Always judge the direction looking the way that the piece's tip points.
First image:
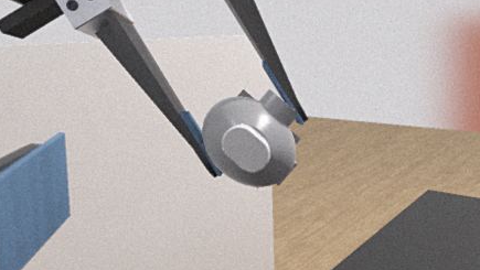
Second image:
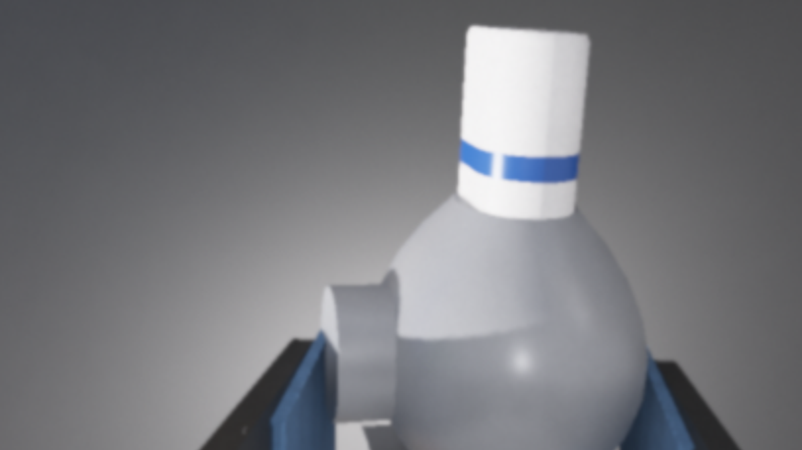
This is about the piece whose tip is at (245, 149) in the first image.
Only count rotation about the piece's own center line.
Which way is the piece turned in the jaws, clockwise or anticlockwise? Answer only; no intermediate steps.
clockwise
